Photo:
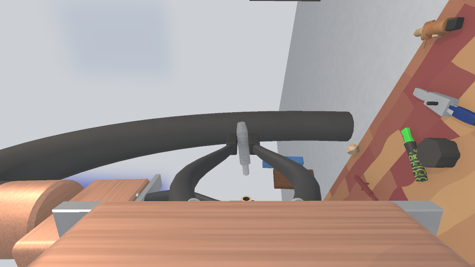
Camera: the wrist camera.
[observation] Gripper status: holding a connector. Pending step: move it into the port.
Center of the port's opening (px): (246, 198)
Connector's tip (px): (246, 174)
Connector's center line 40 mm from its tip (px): (241, 130)
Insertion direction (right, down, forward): [0.01, 0.95, 0.31]
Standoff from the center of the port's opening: 23.8 mm
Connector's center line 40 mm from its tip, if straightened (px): (246, 130)

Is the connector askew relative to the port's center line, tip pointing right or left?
Right

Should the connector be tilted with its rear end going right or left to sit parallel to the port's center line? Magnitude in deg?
Right, 5°

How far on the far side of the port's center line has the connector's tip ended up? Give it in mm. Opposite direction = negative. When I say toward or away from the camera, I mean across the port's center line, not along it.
1.6
